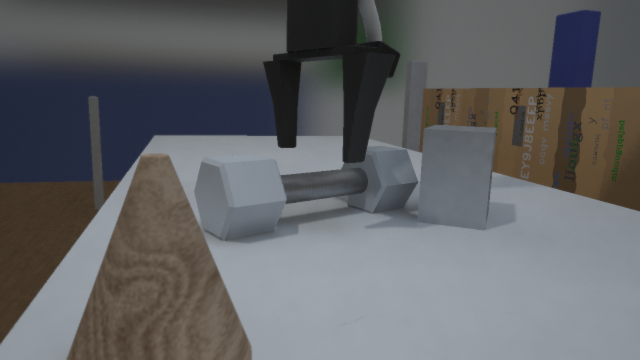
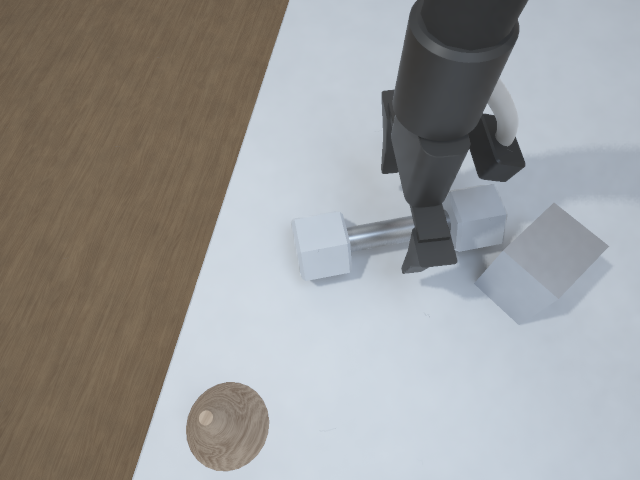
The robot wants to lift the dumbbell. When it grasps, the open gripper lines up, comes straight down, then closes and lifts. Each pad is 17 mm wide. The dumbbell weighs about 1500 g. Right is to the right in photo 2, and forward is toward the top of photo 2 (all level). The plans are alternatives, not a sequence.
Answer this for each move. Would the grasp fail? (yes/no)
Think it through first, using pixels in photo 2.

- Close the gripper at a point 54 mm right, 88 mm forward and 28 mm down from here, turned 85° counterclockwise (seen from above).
Open fingertips: [395, 156] and [487, 153]
Their height above the table: 28 mm
Way in: clear.
Between the pads: nothing. They close 31 mm to the side of it.
Answer: yes

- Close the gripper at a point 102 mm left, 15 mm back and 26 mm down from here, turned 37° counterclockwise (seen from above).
Open fingertips: [256, 212] and [324, 279]
Their height above the table: 29 mm
Way in: a finger hits the dumbbell at [331, 272].
Answer: yes
